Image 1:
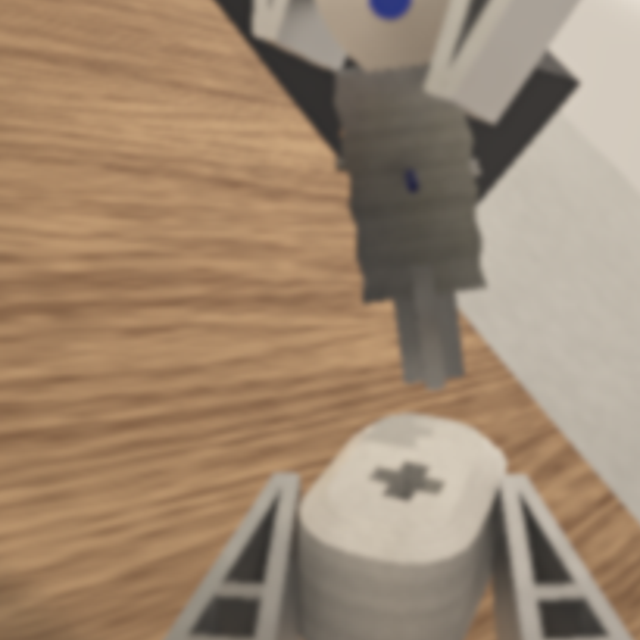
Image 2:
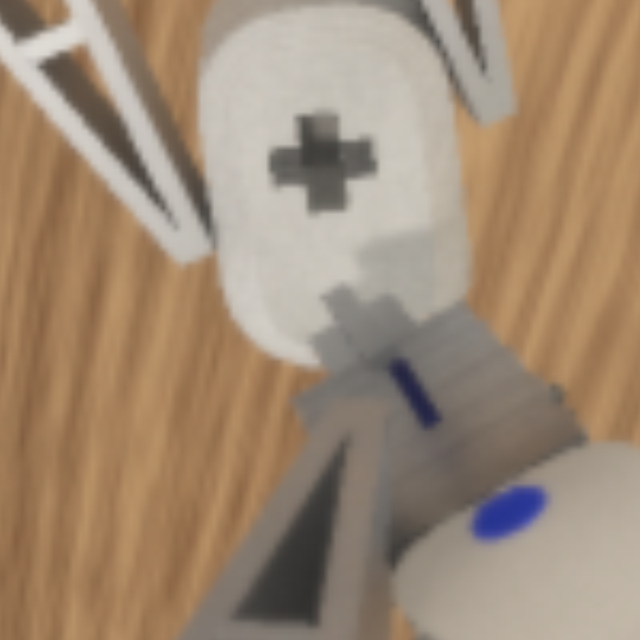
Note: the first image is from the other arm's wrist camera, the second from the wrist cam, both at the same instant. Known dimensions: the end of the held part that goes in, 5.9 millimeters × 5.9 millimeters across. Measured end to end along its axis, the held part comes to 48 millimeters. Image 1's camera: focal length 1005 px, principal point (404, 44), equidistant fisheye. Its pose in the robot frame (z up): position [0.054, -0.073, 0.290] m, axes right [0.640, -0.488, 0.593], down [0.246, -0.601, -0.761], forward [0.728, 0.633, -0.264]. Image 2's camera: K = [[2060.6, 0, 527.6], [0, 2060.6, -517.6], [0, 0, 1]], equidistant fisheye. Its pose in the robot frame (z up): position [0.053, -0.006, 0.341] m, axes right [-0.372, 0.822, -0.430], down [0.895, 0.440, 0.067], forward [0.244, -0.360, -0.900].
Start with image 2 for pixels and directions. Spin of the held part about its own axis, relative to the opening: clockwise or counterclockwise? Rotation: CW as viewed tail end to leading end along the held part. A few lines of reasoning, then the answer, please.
Across its leading end, its midline runs from (312, 350) to (395, 301)
Matched to the opening, that would run from (307, 334) to (400, 317)
So it's rolled about 21° counterclockwise
So: Counterclockwise
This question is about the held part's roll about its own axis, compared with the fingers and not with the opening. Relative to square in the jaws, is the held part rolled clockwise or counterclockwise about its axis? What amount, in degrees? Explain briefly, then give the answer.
Across its leading end, its midline runs from (312, 350) to (395, 301)
Square in the fingers, that would run from (306, 328) to (401, 323)
So it's rolled about 29° counterclockwise
So: Counterclockwise, 29°
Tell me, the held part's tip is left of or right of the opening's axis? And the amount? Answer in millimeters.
Right, 0.3 mm
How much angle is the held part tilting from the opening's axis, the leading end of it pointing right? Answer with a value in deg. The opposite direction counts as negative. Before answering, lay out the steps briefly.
Leading end at (354, 326)
30 mm back along its center line: (498, 512)
If it were straight, that would be at (396, 569)
The difference has a component of 110.6 px right
At about 21.04 px/mm, that's 110.6 / 21.04 = 5.3 mm
Its tail end leans asin(5.3 / 30) = 10° that way, so its leading end points left
So: -10
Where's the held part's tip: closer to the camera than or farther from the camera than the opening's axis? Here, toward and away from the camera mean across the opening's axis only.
Farther
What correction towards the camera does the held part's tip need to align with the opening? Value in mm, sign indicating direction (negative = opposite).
8.5
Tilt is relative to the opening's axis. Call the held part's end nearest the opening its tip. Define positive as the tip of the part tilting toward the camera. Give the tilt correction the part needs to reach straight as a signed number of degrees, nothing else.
4
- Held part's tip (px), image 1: (433, 376)
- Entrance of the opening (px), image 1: (407, 480)
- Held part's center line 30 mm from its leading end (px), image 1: (397, 73)
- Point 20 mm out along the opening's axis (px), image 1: (424, 282)
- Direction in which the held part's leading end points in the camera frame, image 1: [0.12, 0.98, 0.14]
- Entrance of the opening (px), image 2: (322, 162)
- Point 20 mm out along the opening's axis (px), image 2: (341, 282)
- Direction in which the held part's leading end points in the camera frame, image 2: [-0.31, 0.08, 0.95]
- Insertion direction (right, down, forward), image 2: [-0.14, -0.01, 0.99]
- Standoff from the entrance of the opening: 7.0 mm
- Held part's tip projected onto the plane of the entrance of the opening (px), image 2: (347, 283)
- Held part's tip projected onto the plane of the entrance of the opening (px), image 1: (428, 438)
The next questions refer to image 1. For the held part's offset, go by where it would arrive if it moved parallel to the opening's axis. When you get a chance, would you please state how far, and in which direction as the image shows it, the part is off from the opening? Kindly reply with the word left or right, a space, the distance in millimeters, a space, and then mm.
right 1.6 mm
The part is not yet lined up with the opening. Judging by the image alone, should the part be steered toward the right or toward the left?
Toward the left
